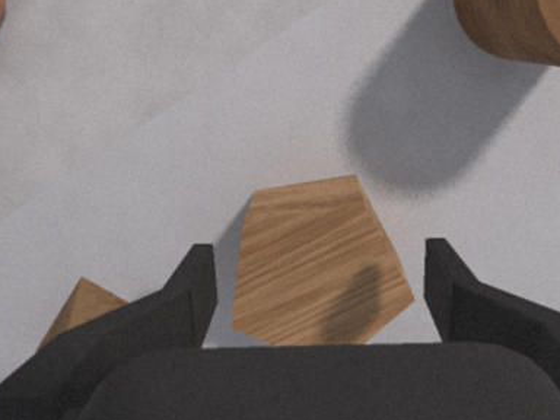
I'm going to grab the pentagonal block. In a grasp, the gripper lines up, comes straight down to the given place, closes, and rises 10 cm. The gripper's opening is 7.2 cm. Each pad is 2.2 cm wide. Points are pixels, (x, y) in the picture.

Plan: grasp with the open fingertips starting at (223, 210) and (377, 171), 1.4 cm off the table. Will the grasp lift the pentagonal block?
Yes.
